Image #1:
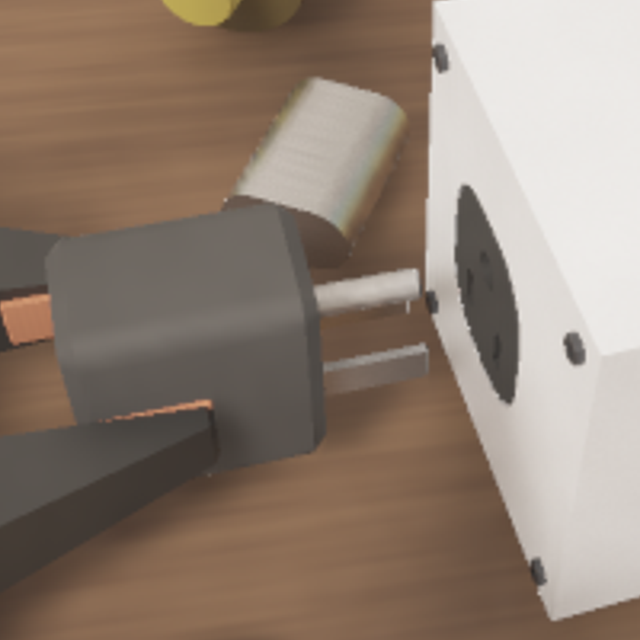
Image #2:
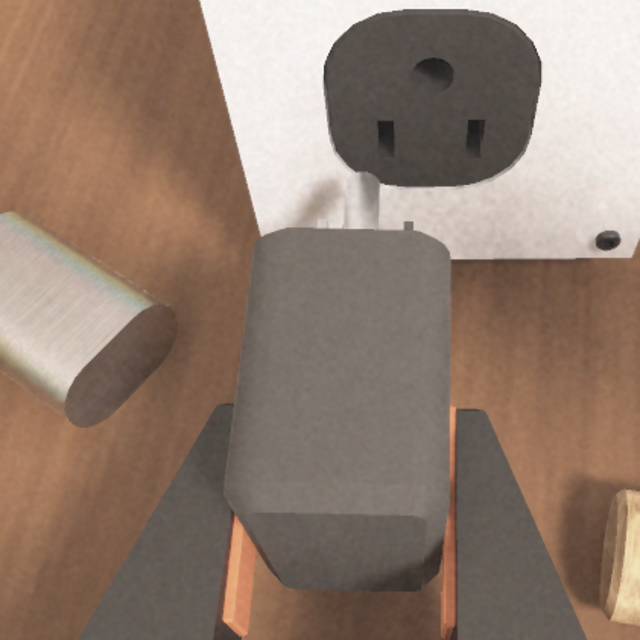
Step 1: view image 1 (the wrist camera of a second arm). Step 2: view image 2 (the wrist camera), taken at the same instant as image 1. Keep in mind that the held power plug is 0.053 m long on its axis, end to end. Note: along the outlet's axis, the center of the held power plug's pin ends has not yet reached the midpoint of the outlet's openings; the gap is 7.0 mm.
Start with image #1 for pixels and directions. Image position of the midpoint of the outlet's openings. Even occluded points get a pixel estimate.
x=484, y=296
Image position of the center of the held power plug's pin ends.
x=418, y=307
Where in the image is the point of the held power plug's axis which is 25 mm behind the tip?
x=257, y=338
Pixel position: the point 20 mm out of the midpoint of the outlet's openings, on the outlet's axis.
x=350, y=326
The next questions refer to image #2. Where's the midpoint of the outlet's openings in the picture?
x=431, y=111
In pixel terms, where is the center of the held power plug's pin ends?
x=365, y=209
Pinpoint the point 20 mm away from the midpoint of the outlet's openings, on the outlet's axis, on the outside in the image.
x=436, y=229
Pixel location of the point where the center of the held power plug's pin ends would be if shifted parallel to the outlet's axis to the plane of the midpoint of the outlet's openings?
x=365, y=172
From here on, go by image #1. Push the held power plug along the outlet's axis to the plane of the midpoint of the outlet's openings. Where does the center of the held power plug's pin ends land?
x=461, y=297
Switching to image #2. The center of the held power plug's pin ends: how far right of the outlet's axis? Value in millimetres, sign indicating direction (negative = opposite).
-10
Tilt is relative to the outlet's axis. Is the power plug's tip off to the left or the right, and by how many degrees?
The right, 2°
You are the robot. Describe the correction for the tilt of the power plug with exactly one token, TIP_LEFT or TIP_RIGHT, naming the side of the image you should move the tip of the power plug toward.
TIP_LEFT
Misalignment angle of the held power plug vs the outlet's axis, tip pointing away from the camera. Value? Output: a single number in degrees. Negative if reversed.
0
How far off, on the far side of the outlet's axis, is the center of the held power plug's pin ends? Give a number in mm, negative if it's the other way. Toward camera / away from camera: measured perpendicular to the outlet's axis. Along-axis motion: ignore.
12
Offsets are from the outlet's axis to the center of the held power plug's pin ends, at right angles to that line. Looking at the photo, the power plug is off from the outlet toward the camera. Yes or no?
No
